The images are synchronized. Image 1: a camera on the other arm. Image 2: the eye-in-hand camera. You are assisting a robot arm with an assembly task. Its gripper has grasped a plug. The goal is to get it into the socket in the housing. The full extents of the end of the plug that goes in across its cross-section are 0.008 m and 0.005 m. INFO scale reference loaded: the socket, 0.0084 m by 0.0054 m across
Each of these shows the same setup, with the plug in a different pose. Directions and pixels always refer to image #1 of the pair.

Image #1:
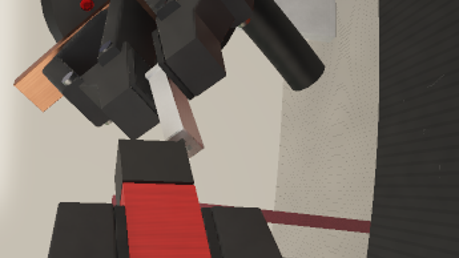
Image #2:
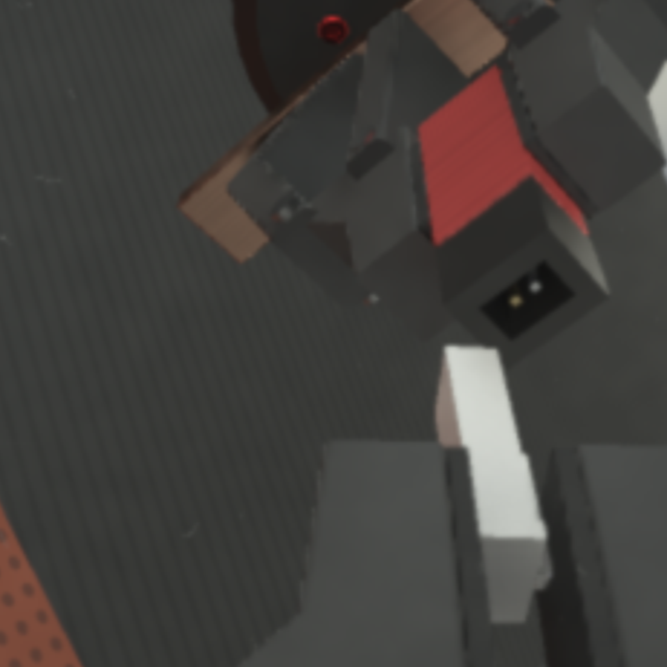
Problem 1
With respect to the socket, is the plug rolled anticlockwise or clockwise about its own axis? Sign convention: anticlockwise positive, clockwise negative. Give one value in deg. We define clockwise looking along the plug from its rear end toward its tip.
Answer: 43
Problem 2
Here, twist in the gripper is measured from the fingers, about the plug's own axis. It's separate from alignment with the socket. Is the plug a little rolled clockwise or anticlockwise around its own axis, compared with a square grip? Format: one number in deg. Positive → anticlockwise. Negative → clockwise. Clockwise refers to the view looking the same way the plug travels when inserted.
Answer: -2
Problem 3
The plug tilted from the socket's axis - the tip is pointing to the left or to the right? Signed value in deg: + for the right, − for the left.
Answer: 2

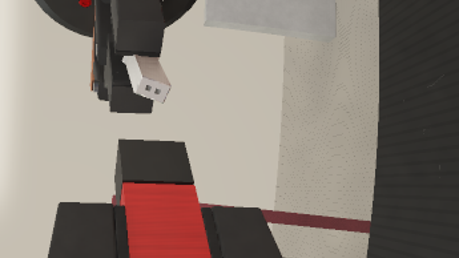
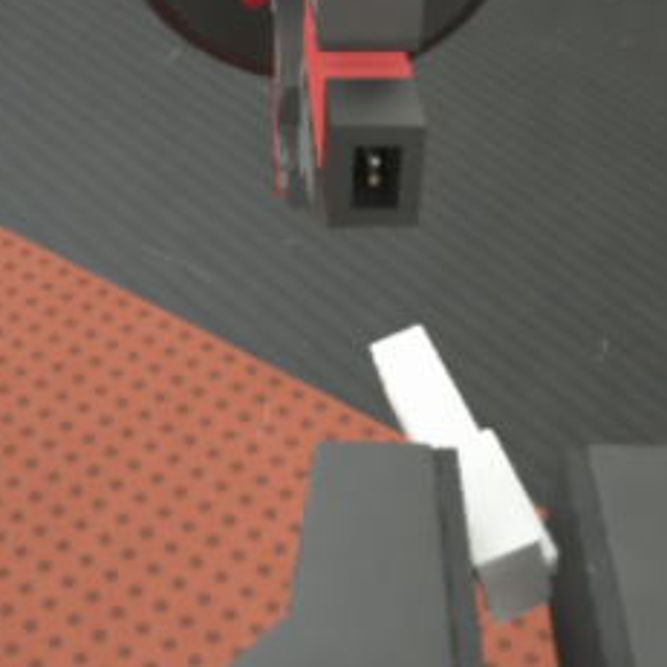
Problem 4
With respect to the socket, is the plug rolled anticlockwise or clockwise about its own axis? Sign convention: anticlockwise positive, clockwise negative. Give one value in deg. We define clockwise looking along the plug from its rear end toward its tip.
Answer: 18
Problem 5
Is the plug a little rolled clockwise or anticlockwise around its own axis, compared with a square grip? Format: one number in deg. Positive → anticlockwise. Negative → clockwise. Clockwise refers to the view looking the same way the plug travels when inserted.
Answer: 18
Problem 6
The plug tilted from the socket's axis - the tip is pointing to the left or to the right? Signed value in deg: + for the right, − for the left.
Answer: 3

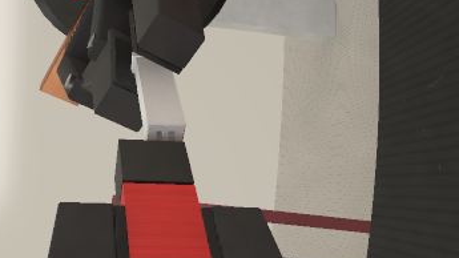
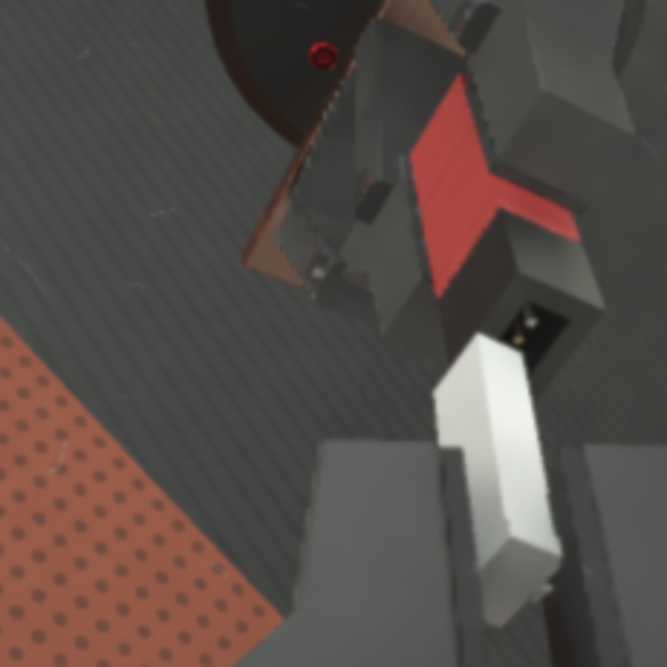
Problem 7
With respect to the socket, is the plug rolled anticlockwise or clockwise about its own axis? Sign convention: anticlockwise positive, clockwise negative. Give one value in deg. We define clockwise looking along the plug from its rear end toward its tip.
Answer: -2
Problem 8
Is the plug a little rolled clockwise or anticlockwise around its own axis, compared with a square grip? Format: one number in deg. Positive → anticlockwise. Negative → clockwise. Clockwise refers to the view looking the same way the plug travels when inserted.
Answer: -26
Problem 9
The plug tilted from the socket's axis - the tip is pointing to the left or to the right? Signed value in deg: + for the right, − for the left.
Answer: 0

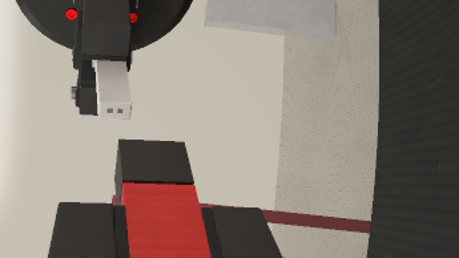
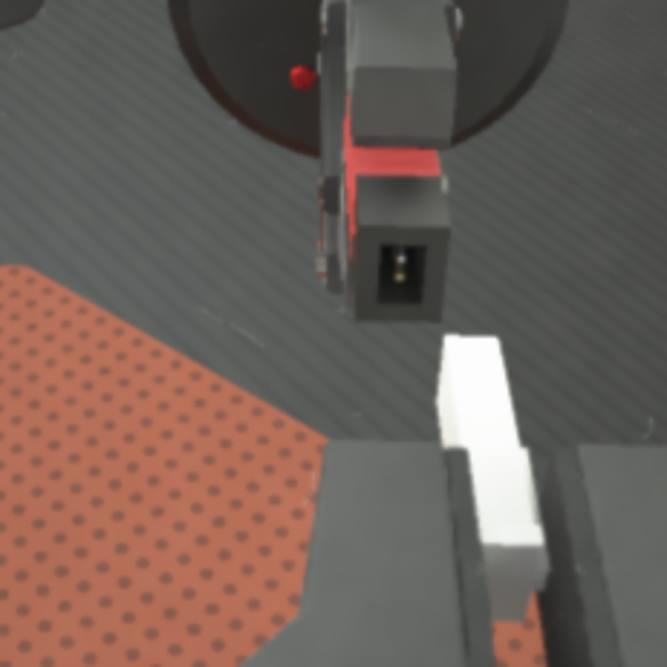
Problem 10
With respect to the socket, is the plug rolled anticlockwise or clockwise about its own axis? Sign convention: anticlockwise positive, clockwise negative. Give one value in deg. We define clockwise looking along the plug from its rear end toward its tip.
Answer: 0
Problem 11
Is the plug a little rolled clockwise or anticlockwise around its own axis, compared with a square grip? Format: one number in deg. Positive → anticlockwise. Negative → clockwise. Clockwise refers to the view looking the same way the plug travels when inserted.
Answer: 0
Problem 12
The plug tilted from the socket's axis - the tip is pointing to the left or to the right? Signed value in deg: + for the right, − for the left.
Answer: 0

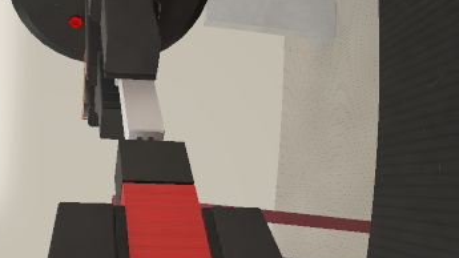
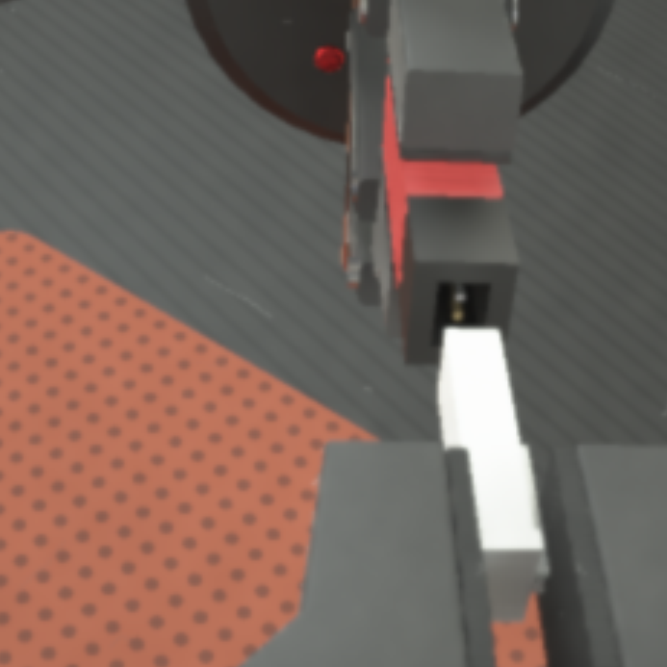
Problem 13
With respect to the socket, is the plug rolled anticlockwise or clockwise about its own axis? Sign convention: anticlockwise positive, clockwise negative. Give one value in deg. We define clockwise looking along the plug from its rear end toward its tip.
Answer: 0
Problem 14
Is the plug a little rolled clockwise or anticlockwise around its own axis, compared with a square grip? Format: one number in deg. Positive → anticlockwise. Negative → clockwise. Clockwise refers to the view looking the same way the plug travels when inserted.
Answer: 0
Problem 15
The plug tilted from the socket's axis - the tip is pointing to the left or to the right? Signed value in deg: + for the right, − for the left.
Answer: 0
